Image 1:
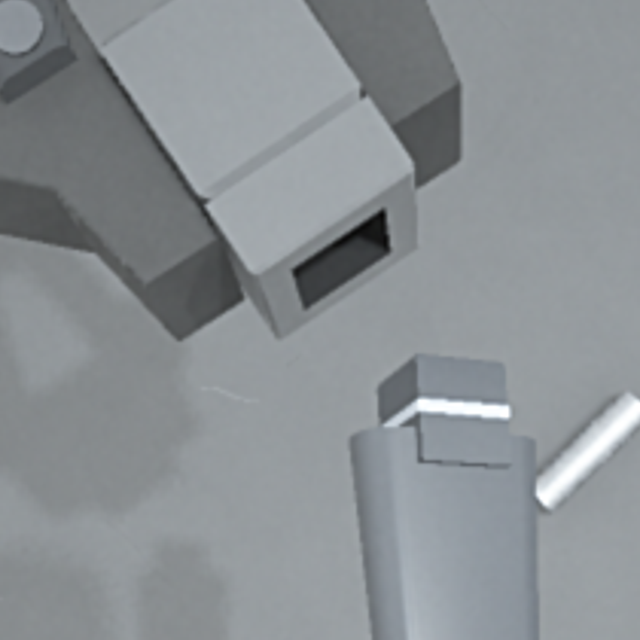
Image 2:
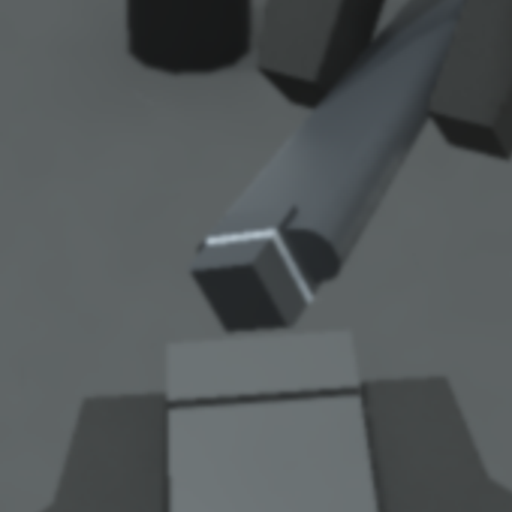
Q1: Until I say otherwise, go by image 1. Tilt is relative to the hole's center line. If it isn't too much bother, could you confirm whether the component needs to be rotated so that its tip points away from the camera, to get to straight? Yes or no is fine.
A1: No

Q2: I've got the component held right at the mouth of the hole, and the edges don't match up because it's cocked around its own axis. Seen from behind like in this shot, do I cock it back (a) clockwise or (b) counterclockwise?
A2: b

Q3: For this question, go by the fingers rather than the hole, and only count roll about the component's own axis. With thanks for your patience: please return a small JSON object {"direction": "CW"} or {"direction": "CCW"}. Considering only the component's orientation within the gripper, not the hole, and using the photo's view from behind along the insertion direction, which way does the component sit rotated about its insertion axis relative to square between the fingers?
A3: {"direction": "CW"}

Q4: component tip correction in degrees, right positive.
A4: -30

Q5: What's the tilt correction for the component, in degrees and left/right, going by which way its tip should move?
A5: 30° left

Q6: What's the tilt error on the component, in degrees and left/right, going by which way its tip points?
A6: 30° right

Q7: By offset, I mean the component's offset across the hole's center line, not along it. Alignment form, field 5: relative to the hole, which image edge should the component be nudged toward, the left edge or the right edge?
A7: Left edge

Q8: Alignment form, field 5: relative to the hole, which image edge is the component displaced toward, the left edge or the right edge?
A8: Right edge
